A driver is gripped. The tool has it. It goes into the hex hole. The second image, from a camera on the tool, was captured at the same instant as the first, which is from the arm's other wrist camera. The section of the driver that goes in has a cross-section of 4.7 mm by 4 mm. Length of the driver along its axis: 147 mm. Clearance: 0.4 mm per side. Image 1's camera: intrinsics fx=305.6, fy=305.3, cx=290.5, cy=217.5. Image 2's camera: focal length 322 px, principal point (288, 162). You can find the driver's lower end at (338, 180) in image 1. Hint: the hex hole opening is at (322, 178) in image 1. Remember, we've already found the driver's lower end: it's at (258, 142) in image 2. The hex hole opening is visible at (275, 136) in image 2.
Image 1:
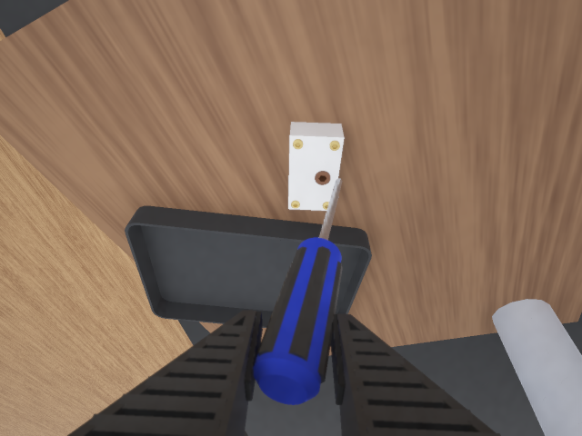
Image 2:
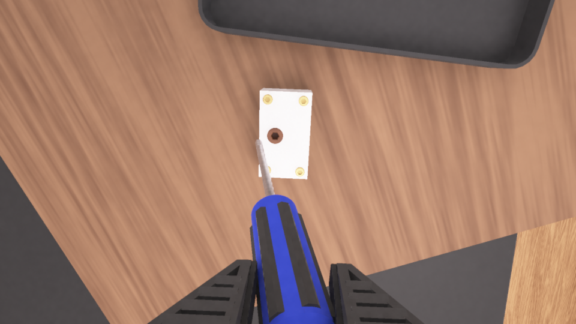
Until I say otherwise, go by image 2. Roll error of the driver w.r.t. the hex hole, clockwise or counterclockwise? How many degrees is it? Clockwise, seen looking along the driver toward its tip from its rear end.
Hard to tell from this view: somewhere between 1° counterclockwise and 36° counterclockwise. A closer look or another angle would help.
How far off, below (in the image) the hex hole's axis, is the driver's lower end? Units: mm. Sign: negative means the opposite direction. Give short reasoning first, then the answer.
Tip at (258, 142), hex hole at (275, 136)
Gap along the axis ≈ 6.3 mm
Pushed straight in, it lands at (259, 139)
Its miss has a component of 3.7 px down in the image
Scale that way ≈ 1.41 px/mm
Offset = 3.7 / 1.41 = 2.6 mm
Answer: 2.6
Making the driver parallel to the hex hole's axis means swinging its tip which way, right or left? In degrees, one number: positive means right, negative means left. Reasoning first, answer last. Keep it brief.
Tip at (258, 142)
50 mm back along its center line: (266, 177)
If it were straight, that would be at (246, 165)
The difference has a component of 18.6 px right
At about 1.86 px/mm, that's 18.6 / 1.86 = 10.0 mm
Its rear end leans asin(10.0 / 50) = 12° that way, so its tip points left
Answer: 12
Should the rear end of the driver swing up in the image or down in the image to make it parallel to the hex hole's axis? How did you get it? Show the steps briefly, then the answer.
Tip at (258, 142)
50 mm back along its center line: (266, 177)
If it were straight, that would be at (246, 165)
The difference has a component of 13.5 px down in the image
At about 1.77 px/mm, that's 13.5 / 1.77 = 7.6 mm
Its rear end leans asin(7.6 / 50) = 9° that way, so its tip points up in the image
Answer: Up
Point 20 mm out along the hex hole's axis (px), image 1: (323, 195)
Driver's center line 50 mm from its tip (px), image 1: (328, 218)
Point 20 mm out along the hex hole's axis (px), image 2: (272, 143)
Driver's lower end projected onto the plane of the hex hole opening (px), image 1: (338, 175)
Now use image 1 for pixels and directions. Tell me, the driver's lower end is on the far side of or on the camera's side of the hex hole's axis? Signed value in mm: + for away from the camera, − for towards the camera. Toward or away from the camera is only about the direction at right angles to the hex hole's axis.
-0.9
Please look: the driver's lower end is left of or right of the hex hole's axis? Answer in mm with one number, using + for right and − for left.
11.0
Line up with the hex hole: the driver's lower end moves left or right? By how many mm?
Left, 11.0 mm
